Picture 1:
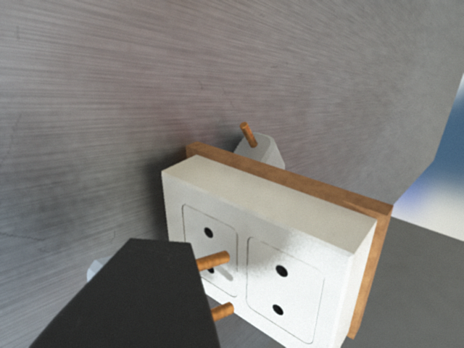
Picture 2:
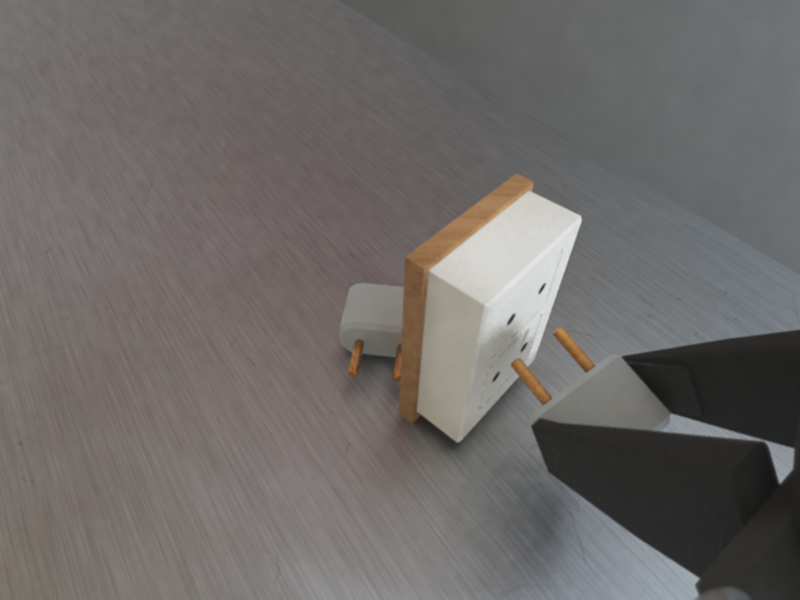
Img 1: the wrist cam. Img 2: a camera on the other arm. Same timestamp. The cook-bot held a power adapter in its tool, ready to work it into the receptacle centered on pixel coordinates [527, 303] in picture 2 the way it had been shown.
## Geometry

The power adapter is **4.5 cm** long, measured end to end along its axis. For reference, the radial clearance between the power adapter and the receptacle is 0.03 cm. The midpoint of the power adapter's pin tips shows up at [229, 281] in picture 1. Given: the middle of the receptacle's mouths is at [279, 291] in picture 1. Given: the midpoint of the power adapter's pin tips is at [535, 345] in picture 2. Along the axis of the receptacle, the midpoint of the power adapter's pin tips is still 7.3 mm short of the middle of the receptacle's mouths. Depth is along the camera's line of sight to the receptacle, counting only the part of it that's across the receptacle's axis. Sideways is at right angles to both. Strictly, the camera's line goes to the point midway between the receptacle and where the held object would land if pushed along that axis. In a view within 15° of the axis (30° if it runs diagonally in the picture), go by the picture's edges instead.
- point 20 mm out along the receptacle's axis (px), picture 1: [246, 331]
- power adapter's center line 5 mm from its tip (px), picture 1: [218, 286]
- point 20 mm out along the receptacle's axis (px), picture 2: [579, 334]
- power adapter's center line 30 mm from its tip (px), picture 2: [593, 414]
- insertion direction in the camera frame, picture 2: [-0.75, -0.50, 0.44]
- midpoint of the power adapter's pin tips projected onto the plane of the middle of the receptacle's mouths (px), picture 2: [518, 334]
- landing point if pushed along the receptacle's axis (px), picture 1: [241, 270]
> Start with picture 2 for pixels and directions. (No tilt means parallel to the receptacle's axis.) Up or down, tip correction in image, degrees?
Down 19°
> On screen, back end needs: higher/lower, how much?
Higher, 19°
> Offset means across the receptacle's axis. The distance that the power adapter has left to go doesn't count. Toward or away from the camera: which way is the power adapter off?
Away from the camera
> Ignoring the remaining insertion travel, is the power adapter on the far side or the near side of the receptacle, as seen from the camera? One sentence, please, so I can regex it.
It is on the far side.
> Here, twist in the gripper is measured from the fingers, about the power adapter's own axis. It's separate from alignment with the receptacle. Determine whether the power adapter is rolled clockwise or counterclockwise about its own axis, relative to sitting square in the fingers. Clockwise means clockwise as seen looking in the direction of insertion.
counterclockwise
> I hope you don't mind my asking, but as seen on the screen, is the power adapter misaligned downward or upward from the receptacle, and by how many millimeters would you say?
Downward, 10.7 mm
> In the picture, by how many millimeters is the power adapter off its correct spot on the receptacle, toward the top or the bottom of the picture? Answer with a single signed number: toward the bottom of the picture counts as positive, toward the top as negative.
+10.7 mm
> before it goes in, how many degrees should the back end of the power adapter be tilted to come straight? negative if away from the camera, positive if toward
+5°
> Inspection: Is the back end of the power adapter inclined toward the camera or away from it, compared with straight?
The back end is inclined 5° away from the camera.
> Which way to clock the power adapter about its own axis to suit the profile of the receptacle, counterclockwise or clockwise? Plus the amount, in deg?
clockwise, 21 deg
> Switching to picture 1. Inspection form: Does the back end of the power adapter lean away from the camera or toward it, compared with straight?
The back end leans 3° toward the camera.
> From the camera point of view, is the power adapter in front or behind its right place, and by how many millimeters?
Behind, 7.8 mm
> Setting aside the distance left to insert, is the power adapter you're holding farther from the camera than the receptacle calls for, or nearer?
Farther
